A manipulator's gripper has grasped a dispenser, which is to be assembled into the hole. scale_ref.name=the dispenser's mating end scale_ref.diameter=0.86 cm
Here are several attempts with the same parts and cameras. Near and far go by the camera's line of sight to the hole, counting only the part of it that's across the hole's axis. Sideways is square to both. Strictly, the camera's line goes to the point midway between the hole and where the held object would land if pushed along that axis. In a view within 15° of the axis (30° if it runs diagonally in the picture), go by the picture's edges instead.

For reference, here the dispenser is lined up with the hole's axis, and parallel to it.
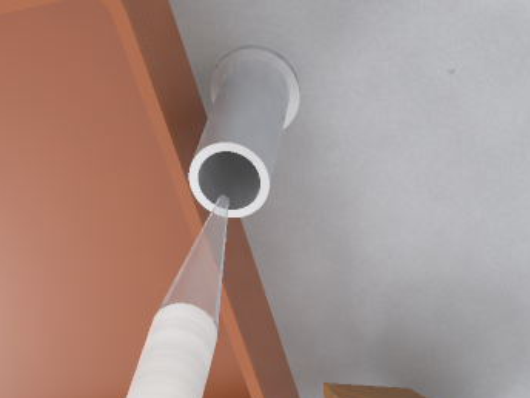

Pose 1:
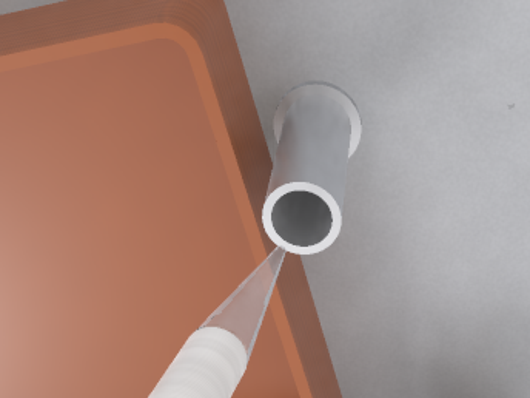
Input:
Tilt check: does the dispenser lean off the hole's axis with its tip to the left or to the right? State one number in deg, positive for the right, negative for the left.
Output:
+8.4
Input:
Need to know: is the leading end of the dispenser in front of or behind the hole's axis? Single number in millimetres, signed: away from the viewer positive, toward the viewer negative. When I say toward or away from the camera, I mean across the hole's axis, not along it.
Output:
+3
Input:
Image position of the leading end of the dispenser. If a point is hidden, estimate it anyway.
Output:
(280, 250)

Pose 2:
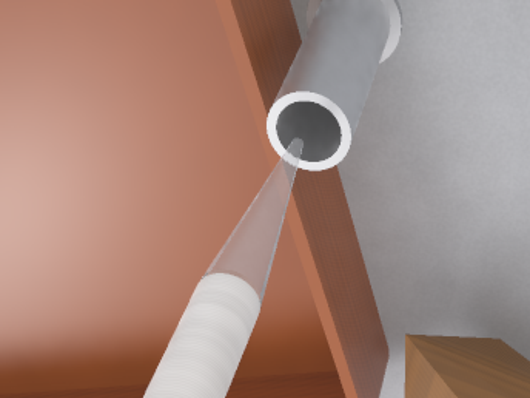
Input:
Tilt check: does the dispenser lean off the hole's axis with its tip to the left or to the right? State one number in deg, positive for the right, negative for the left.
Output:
+0.7
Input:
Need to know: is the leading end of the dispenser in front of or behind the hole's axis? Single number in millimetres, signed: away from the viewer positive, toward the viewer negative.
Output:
+1
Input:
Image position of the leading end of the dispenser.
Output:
(298, 142)

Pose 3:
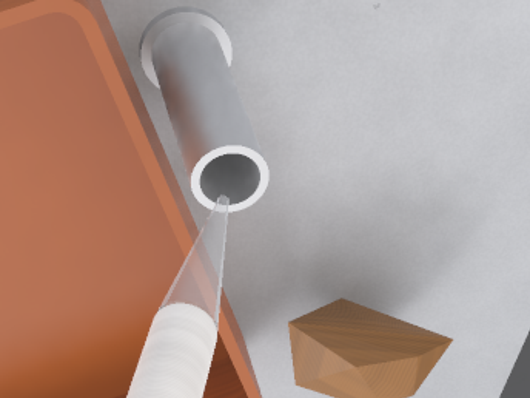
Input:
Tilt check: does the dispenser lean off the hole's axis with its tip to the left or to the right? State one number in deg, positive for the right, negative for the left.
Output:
+15.2
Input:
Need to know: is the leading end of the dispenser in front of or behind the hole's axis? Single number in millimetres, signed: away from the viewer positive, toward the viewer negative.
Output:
-3
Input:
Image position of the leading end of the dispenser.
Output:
(223, 200)

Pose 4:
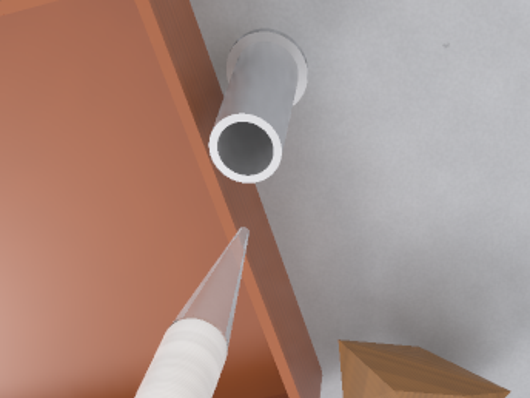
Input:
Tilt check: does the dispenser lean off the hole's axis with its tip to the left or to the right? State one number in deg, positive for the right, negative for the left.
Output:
+3.7
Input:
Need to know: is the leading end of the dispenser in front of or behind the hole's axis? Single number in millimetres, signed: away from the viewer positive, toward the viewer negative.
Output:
+1
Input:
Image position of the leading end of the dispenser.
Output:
(244, 231)

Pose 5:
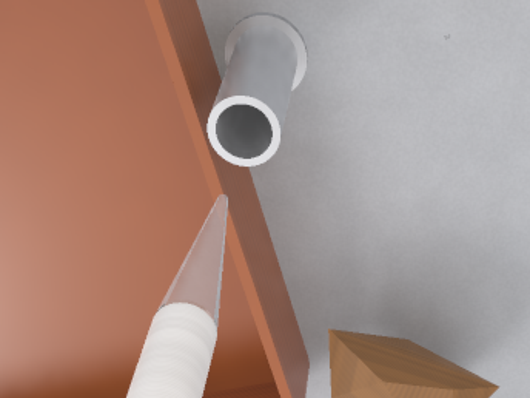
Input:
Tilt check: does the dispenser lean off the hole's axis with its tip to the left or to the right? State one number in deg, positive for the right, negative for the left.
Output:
-0.1
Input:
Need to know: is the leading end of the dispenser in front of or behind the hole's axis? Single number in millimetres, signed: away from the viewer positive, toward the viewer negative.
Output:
-1
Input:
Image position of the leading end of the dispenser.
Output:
(223, 199)

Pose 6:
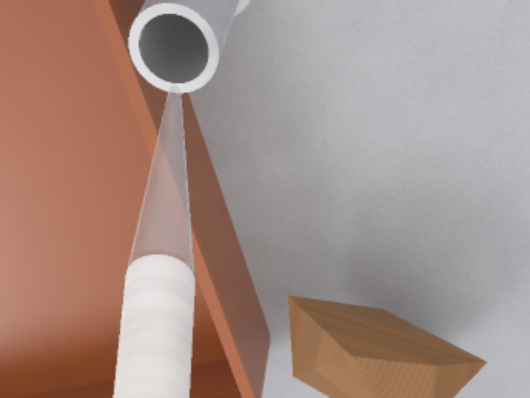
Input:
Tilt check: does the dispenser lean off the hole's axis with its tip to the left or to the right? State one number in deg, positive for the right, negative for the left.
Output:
-10.4
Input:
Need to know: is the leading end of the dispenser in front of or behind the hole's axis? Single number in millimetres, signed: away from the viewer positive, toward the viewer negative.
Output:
+4
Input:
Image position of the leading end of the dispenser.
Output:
(175, 89)
